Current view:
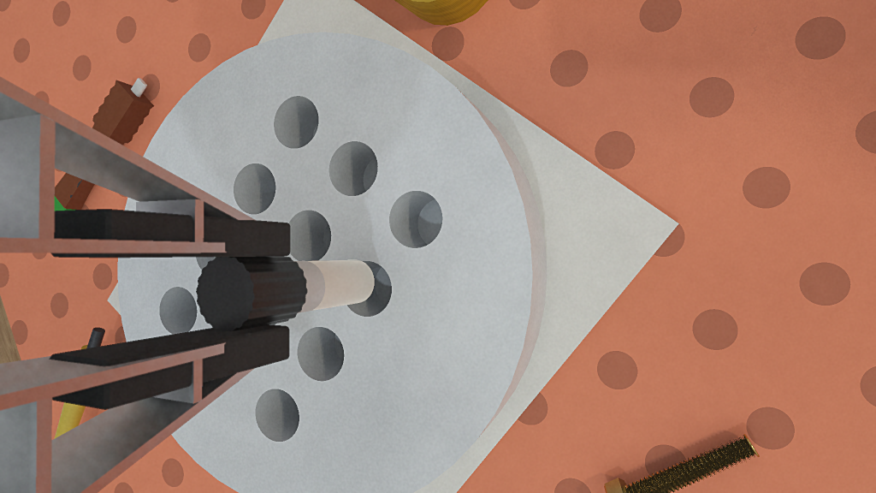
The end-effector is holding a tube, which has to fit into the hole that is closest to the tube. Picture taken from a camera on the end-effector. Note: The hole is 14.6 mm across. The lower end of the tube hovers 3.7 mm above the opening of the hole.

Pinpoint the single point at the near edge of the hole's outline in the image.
(391, 286)
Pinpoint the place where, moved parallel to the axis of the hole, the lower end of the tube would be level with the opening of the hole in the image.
(364, 280)
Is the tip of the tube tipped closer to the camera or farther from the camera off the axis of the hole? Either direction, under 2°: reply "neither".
Closer
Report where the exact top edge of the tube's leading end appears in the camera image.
(355, 262)
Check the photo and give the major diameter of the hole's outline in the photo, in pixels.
56
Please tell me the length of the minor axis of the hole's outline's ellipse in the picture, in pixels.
49
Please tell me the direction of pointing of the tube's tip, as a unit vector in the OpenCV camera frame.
[0.40, 0.01, 0.92]
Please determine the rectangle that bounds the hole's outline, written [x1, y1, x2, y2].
[341, 260, 391, 316]
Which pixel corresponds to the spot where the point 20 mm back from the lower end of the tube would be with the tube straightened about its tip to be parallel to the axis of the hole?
(314, 285)
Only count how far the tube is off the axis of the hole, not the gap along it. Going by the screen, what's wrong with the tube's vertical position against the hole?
It's high
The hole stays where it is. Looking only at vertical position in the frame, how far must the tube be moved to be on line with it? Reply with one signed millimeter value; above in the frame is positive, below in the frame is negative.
-2.2 mm
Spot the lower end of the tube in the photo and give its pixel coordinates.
(357, 281)
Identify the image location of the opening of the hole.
(366, 288)
